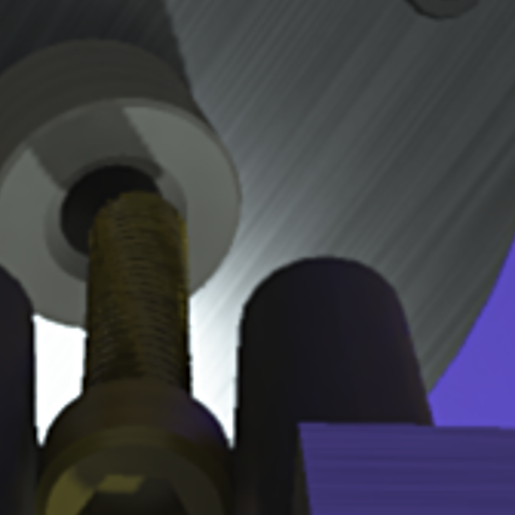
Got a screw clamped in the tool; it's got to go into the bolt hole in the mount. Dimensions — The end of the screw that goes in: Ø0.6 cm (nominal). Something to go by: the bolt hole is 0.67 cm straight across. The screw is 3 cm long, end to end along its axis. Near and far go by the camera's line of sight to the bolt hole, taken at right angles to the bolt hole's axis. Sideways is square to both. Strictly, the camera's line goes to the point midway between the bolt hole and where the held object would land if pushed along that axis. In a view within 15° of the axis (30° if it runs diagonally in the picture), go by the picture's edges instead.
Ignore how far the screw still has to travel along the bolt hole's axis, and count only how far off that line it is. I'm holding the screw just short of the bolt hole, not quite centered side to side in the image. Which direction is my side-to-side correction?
Leftward.
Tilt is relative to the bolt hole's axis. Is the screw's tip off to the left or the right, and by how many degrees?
The right, 12°
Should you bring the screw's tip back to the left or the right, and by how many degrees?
The left, 12°
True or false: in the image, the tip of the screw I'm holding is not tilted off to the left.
True
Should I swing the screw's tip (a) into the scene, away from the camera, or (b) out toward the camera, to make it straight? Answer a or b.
b
